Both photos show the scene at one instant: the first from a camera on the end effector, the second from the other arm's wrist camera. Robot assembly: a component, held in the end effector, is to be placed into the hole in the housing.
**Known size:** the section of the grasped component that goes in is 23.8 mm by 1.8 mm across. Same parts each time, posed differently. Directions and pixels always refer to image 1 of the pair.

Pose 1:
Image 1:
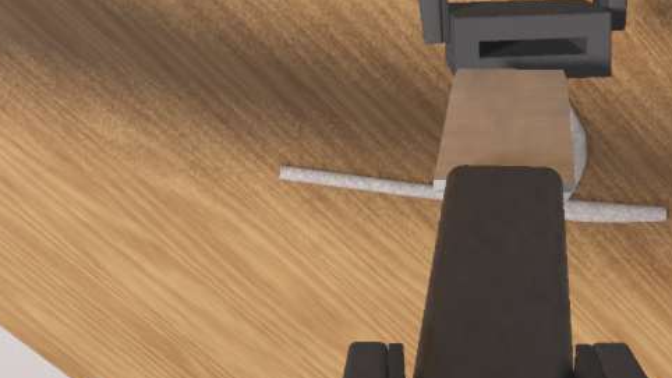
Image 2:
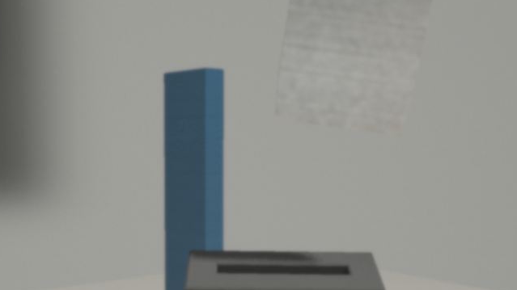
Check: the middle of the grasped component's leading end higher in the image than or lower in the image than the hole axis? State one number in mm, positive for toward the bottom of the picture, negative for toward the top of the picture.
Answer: +1.5

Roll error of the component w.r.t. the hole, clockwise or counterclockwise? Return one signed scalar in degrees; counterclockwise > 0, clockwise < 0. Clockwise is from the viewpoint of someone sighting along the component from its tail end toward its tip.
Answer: -1
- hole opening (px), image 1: (533, 47)

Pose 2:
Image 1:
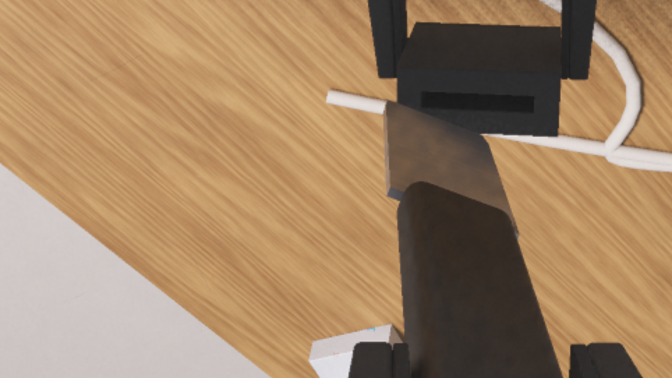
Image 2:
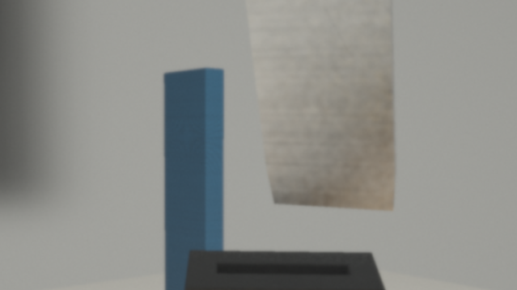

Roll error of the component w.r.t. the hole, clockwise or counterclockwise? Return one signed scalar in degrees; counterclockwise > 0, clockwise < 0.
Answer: -21
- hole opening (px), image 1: (477, 102)

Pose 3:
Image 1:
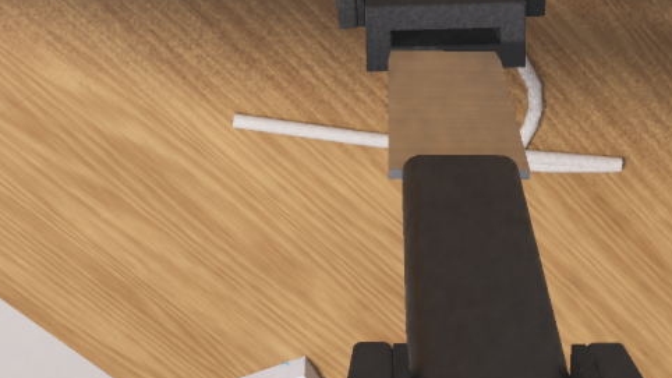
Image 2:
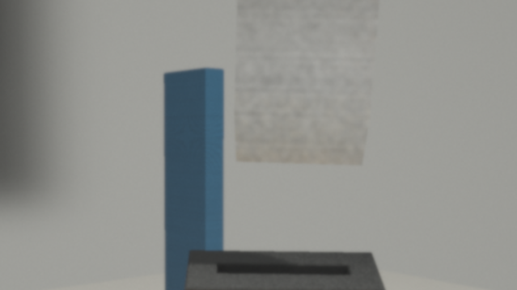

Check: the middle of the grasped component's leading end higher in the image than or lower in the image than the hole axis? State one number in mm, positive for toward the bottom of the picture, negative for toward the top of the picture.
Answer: -0.9

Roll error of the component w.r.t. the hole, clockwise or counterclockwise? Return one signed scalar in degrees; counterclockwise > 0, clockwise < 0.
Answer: -2
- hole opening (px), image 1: (445, 37)

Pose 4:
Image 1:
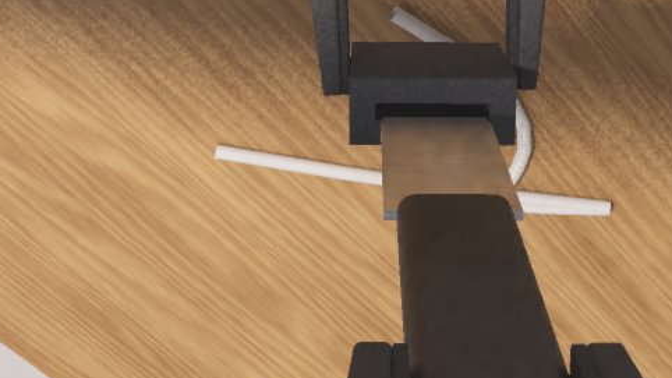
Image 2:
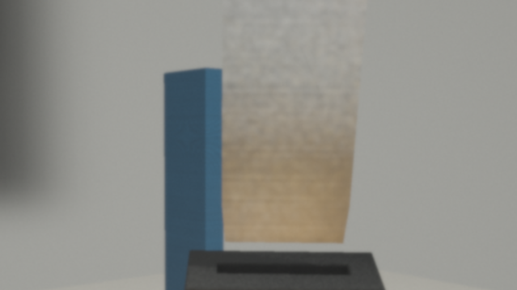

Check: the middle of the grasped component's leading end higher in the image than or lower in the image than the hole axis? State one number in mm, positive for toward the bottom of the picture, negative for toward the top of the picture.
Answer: 0.0

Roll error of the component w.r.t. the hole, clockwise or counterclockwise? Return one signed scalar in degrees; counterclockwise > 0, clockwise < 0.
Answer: 0
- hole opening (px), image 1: (432, 112)

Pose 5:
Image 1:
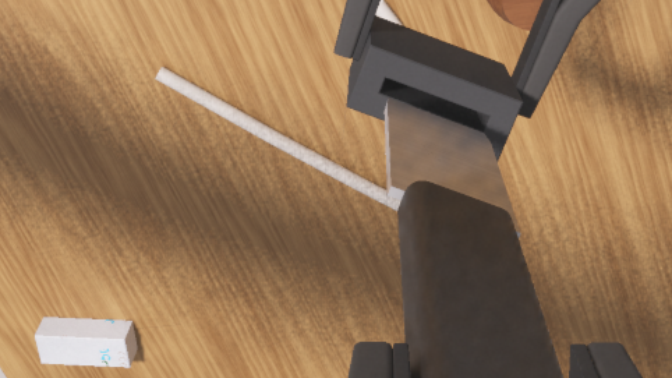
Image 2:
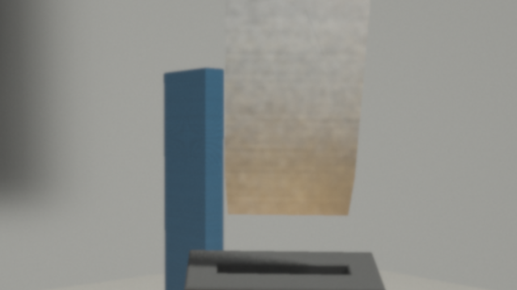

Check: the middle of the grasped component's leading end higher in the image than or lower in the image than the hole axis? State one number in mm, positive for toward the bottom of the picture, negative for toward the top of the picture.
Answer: -0.2

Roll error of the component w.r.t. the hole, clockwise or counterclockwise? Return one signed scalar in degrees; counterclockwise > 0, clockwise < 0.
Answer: 0
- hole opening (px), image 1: (435, 104)
